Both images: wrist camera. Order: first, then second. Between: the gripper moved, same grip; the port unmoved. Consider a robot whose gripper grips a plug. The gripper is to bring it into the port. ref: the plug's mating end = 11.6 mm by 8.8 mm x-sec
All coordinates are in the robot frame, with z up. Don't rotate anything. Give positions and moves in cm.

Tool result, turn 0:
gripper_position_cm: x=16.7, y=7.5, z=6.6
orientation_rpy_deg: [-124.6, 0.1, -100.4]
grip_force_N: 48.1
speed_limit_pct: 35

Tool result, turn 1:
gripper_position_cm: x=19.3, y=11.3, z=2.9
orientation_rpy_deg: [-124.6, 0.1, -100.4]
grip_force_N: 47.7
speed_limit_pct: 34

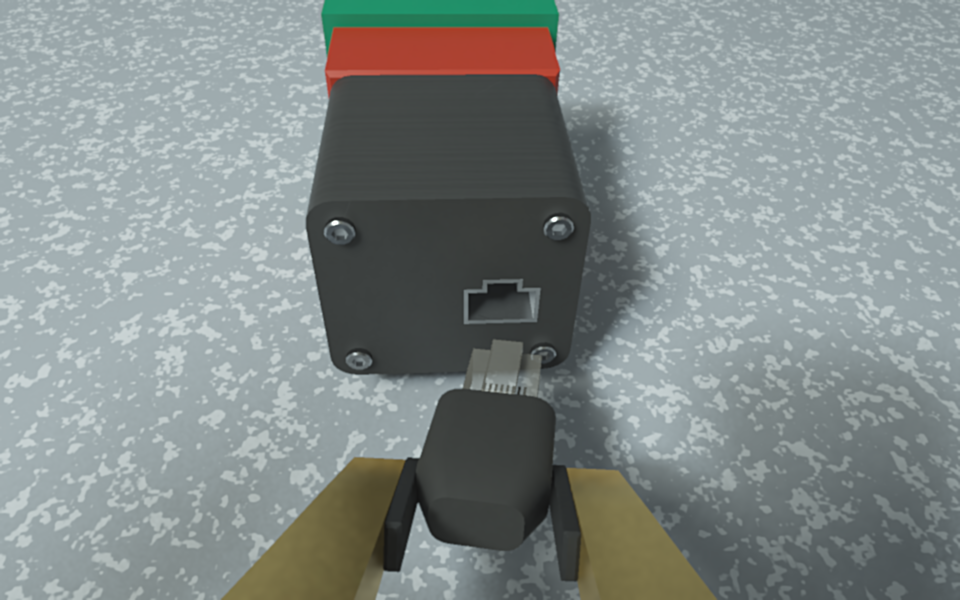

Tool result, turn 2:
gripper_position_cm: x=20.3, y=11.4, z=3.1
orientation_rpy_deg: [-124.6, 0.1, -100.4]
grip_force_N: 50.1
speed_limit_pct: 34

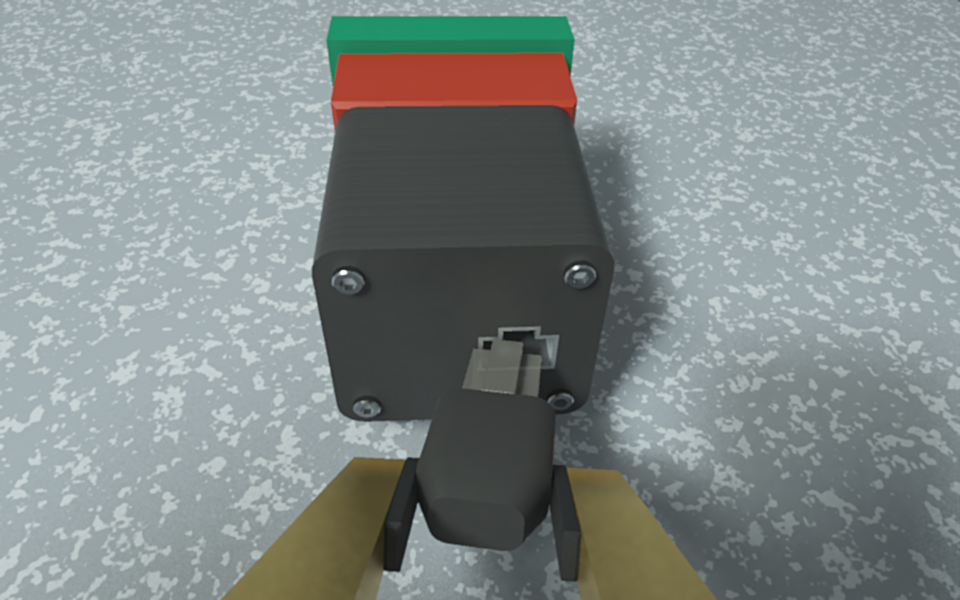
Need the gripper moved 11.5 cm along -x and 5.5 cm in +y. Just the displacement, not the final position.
x=-11.5, y=5.5, z=0.0

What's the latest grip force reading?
50.1 N
